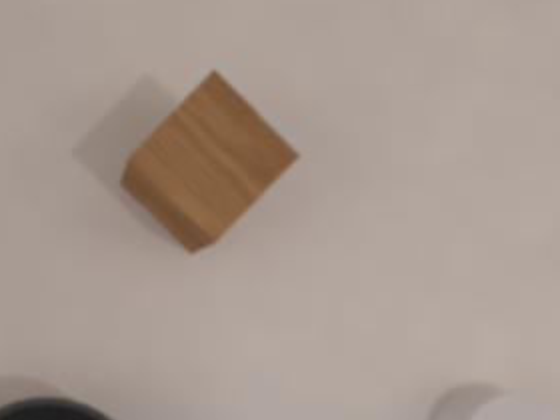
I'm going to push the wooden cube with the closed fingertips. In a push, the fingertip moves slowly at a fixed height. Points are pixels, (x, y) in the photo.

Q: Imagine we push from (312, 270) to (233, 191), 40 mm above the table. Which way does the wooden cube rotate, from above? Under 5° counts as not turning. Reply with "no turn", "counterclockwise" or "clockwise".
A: no turn
